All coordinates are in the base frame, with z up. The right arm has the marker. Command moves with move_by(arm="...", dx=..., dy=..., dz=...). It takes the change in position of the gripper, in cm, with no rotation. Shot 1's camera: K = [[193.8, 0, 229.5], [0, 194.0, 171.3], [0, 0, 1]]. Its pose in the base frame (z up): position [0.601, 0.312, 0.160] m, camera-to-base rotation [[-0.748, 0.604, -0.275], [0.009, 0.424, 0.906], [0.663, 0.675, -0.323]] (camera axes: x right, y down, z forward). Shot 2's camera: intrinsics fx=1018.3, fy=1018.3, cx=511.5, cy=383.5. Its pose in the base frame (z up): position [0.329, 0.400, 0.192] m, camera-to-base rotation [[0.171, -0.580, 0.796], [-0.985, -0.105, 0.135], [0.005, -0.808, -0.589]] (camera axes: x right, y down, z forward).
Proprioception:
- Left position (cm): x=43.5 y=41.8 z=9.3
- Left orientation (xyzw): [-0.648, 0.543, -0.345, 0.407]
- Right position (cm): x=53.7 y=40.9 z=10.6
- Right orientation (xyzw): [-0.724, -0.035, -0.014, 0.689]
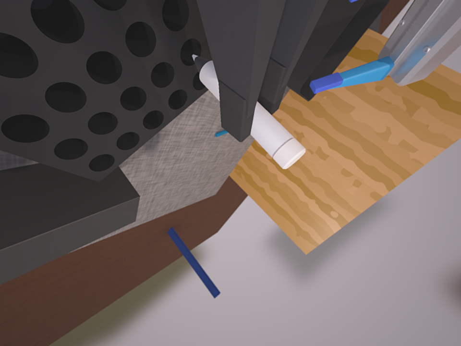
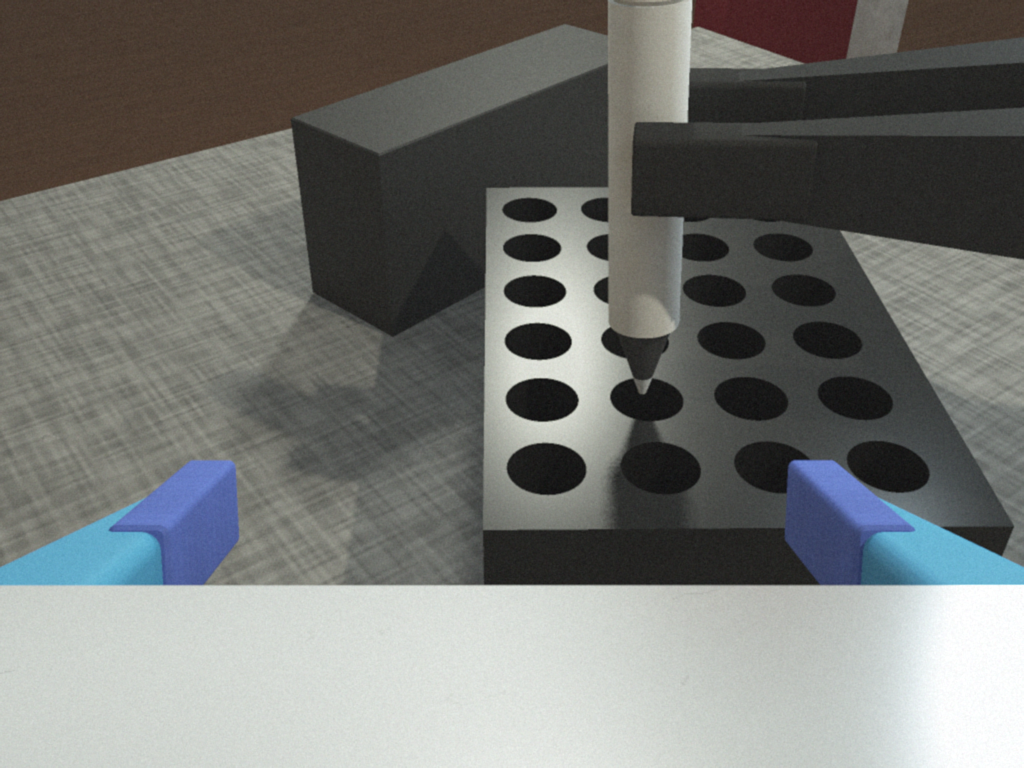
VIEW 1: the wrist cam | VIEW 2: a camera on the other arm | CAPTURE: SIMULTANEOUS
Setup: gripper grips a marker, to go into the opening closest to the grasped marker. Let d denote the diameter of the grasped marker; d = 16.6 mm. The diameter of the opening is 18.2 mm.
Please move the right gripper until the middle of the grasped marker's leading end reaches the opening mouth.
move_by(arm="right", dx=0.0, dy=-0.1, dz=-0.2)

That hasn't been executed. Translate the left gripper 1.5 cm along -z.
move_by(arm="left", dx=0.0, dy=0.0, dz=-1.5)
